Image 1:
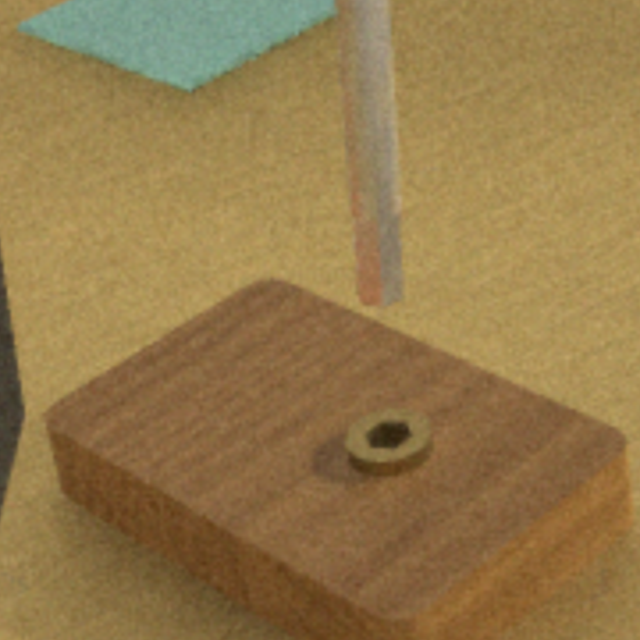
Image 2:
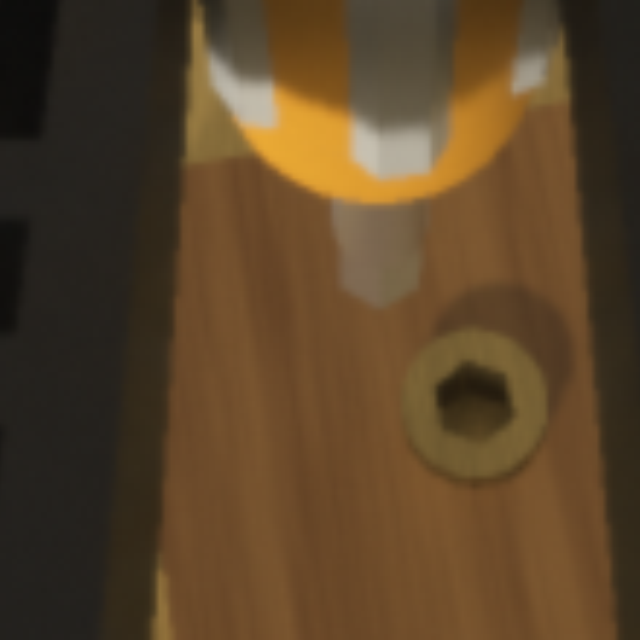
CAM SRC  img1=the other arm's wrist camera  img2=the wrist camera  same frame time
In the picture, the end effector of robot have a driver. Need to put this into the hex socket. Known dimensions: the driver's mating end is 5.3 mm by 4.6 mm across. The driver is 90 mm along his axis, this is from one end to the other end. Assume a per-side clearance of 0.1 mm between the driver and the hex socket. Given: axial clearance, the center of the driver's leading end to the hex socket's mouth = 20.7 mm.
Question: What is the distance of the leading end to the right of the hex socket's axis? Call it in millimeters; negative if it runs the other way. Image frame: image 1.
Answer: 1.5
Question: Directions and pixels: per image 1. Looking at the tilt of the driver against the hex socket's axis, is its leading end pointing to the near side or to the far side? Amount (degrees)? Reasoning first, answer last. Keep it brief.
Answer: If it were straight, the driver would be seen about 58° from end-on
It's seen about 62° from end-on
Its top leans 62 - 58 = 4° to the far side, so its leading end points to the near side
=> near side, 4 deg
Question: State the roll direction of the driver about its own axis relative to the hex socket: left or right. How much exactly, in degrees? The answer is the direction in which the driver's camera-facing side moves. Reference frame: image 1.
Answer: left, 9 deg
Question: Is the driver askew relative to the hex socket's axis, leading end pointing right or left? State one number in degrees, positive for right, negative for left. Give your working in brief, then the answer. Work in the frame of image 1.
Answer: Leading end at [380, 297]
30 mm back along its center line: [363, 20]
If it were straight, that would be at [339, 31]
The difference has a component of 25.5 px right
At about 10.42 px/mm, that's 25.5 / 10.42 = 2.4 mm
Its top leans asin(2.4 / 30) = 5° that way, so its leading end points left
=> -5
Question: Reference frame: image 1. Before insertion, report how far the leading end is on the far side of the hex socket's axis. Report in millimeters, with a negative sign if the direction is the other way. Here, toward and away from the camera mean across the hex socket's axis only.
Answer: -5.6
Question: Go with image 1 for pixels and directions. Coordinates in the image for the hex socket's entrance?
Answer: [388, 434]
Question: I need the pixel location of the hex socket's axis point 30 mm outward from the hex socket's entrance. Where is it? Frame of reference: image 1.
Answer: [349, 193]
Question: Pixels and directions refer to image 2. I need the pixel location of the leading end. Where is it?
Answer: [380, 265]
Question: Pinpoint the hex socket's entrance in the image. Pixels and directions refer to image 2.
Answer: [474, 402]
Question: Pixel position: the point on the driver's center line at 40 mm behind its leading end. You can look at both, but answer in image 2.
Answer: [377, 54]
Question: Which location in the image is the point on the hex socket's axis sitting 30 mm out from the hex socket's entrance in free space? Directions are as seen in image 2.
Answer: [478, 233]
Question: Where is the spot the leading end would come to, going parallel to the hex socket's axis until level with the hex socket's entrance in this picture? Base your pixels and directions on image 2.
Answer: [386, 378]
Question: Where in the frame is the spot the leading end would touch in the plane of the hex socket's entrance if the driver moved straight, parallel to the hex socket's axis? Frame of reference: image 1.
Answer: [406, 463]
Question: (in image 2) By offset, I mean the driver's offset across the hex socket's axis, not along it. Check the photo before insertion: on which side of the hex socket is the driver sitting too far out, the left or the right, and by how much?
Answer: The left, 5.6 mm
